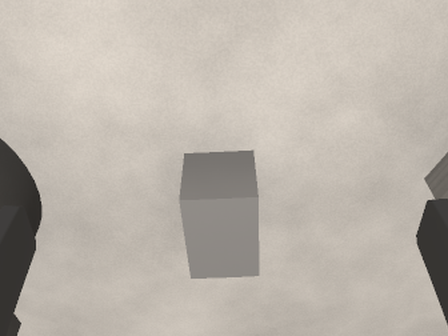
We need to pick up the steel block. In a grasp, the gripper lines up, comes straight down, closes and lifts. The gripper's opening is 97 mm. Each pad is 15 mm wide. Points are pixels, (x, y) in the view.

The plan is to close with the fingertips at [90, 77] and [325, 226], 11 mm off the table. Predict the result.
It slips out as the fingers close.
